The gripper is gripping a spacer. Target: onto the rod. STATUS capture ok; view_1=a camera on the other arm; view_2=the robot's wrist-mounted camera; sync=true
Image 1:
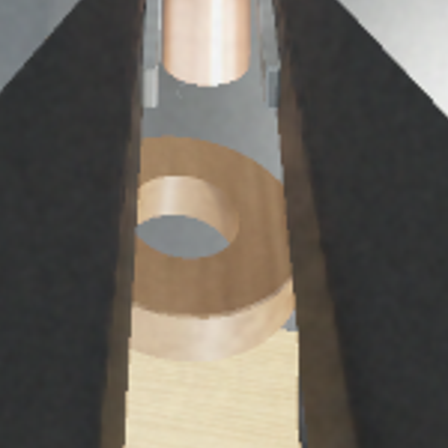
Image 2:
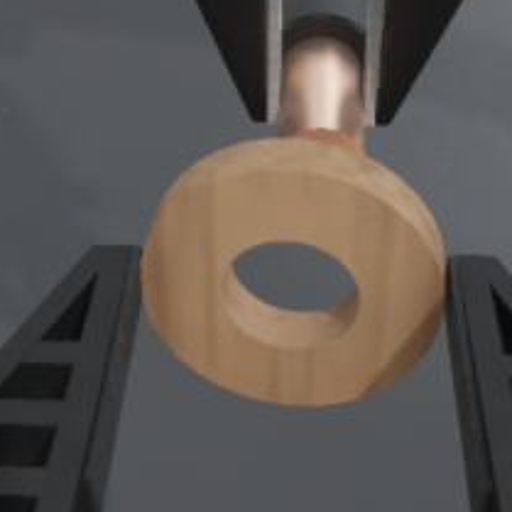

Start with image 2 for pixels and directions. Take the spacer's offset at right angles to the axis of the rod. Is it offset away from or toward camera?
Toward
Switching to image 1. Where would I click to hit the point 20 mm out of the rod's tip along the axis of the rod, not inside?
(205, 192)
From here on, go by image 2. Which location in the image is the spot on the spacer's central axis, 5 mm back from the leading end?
(291, 289)
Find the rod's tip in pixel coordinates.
(321, 165)
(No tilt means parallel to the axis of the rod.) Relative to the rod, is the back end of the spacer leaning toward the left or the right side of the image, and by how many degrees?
Toward the left side, 6 degrees
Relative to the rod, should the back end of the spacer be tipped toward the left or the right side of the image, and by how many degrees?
Toward the right side, 6 degrees
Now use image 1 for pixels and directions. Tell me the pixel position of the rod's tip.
(206, 59)
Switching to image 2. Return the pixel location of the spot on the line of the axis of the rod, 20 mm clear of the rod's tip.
(321, 263)
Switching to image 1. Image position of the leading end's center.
(183, 214)
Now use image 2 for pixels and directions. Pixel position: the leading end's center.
(296, 260)
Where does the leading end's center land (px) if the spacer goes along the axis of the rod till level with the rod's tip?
(299, 153)
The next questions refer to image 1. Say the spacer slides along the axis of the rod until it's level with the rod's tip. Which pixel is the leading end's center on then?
(184, 67)
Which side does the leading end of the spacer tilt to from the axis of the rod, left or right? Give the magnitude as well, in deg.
right, 6 degrees
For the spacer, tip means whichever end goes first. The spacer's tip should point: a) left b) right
a
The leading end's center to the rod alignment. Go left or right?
right
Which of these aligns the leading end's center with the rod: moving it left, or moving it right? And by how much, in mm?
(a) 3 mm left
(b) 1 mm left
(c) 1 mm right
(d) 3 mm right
d
